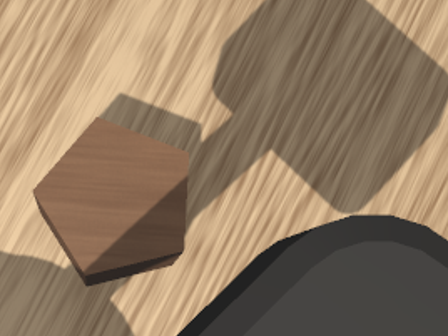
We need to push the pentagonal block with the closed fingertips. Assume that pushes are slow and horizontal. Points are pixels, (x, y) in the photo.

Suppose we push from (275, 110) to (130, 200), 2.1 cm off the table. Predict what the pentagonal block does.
It slides along with almost no turn.

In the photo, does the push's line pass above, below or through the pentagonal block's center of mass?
Through it

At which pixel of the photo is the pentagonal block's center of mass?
(115, 208)

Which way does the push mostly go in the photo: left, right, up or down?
left
